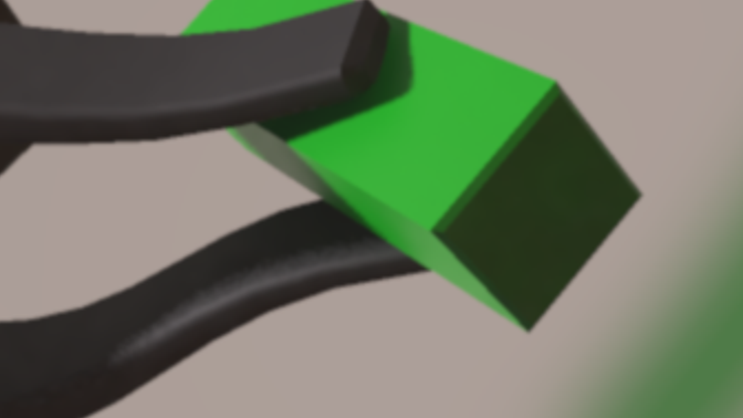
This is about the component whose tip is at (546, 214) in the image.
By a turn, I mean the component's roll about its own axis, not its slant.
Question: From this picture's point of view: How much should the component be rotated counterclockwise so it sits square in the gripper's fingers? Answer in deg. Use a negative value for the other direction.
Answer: -13
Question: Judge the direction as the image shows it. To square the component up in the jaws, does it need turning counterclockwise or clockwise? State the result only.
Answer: Clockwise
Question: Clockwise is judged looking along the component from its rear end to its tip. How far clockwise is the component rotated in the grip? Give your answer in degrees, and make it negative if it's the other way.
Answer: 13
